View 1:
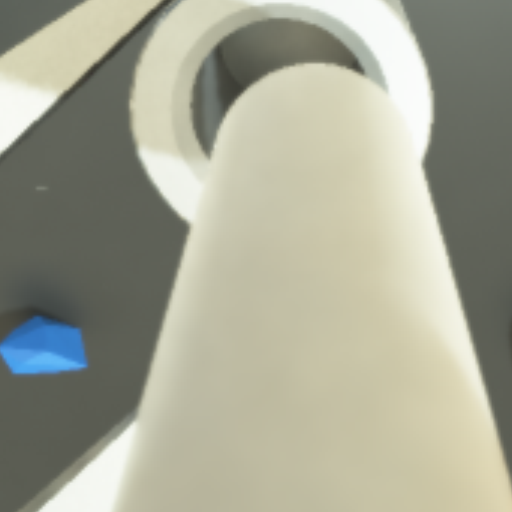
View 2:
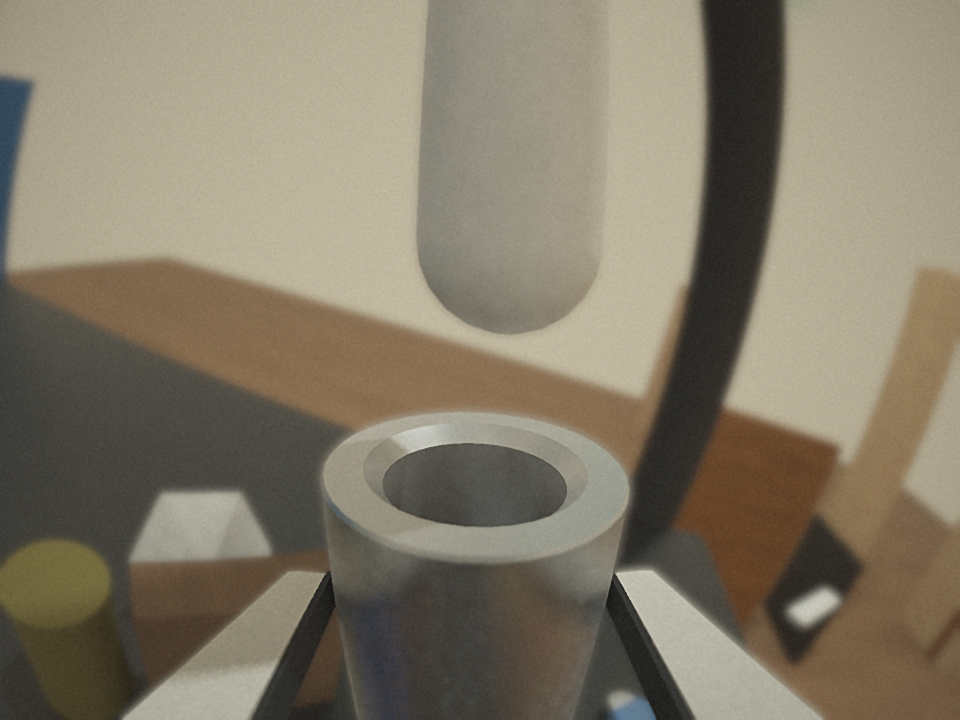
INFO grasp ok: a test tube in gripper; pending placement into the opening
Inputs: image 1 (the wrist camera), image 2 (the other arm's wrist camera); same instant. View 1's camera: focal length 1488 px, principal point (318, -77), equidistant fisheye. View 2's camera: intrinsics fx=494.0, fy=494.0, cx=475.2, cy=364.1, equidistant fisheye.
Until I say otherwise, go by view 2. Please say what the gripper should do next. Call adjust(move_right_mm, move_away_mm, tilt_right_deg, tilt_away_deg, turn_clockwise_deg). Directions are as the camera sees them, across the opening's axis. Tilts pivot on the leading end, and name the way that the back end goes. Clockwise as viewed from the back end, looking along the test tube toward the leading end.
adjust(-2.4, -2.9, 0, 0, 0)
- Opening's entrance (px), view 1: (280, 111)
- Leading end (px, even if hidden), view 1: (314, 141)
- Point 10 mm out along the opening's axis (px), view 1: (278, 132)
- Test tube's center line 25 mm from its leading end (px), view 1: (314, 210)
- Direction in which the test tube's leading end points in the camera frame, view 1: [0.00, -0.09, 1.00]
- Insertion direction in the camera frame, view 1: [0.00, -0.09, 1.00]
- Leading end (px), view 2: (505, 331)
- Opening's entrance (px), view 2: (475, 464)
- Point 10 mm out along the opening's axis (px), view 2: (479, 376)
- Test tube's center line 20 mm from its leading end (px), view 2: (514, 139)
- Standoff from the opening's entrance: 14.1 mm
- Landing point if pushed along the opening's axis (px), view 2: (497, 454)
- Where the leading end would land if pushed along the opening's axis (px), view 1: (314, 111)

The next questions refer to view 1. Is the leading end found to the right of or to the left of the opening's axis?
Right
